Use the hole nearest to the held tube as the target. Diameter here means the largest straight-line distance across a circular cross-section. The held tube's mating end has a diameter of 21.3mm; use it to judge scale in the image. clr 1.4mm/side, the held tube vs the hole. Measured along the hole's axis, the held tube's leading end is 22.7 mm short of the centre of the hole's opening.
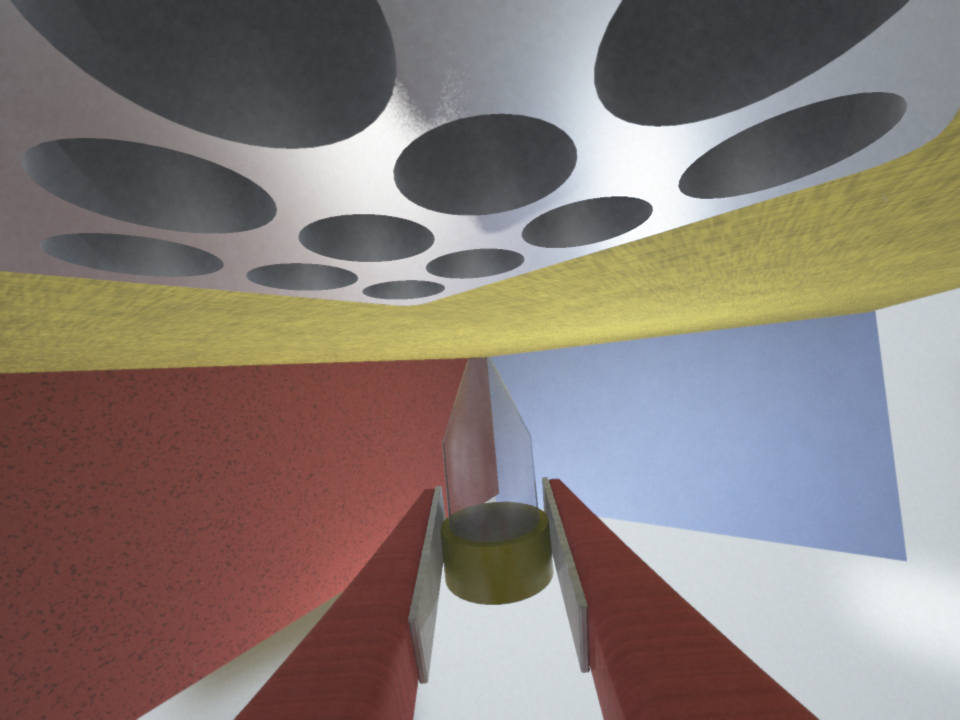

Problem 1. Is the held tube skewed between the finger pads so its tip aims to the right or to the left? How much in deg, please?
0°
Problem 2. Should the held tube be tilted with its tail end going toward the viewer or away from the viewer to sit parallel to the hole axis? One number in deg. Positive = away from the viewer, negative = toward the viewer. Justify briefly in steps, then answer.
If it were straight, the held tube would be seen about 88° from end-on
It's seen about 88° from end-on
Its tail end leans 88 - 88 = 0°
So: 0
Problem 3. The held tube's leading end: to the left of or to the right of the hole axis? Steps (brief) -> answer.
Tip at [479, 358], hole at [475, 265]
Gap along the axis ≈ 22.7 mm
Pushed straight in, it lands at [470, 264]
Its miss has a component of 4.7 px to the left
Scale that way ≈ 4.11 px/mm
Offset = 4.7 / 4.11 = 1.1 mm
So: left
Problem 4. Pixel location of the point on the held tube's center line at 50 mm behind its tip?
[498, 569]
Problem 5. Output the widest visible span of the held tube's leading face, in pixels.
22 px
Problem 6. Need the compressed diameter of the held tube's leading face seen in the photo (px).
1 px
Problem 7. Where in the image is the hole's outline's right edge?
[524, 261]
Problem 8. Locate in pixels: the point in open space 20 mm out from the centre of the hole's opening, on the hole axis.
[482, 346]
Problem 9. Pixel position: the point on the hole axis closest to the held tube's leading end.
[483, 357]
